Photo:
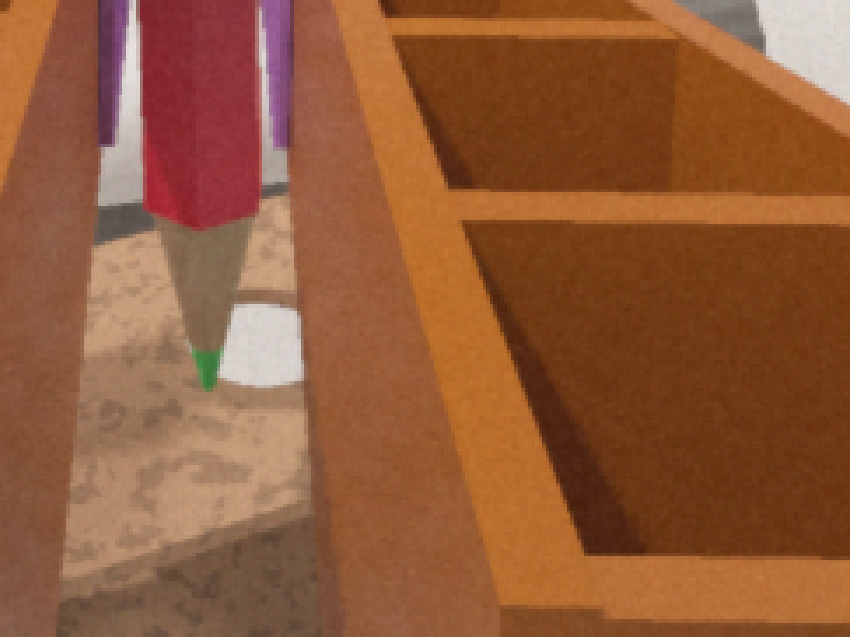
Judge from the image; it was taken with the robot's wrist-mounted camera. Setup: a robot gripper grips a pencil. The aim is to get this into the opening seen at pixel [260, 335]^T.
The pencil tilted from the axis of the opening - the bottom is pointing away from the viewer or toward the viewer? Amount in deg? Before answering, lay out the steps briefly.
Bottom at (208, 387)
30 mm back along its center line: (201, 65)
If it were straight, that would be at (213, 65)
The difference has a component of 0.3 px toward the viewer
At about 7.0 px/mm, that's 0.3 / 7.0 = 0.0 mm
Its top leans asin(0.0 / 30) = 0° that way
Final answer: 0°
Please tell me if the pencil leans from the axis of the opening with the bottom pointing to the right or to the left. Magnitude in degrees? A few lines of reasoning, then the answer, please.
Bottom at (208, 387)
30 mm back along its center line: (201, 65)
If it were straight, that would be at (213, 65)
The difference has a component of 12.5 px to the left
At about 13.23 px/mm, that's 12.5 / 13.23 = 0.9 mm
Its top leans asin(0.9 / 30) = 2° that way, so its bottom points to the right
Final answer: 2° right
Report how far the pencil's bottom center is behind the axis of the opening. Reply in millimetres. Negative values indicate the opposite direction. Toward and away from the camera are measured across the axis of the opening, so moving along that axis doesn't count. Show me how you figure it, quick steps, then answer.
Bottom at (208, 387), opening at (260, 335)
Gap along the axis ≈ 2.0 mm
Pushed straight in, it lands at (208, 407)
Its miss has a component of 73.3 px toward the viewer
Scale that way ≈ 8.07 px/mm
Offset = 73.3 / 8.07 = 9.1 mm
Final answer: -9.1
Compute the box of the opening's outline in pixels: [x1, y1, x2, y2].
[186, 288, 334, 386]
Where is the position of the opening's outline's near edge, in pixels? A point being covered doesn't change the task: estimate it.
(260, 386)
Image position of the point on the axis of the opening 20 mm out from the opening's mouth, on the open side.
(265, 135)
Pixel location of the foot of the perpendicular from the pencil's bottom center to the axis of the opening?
(261, 316)
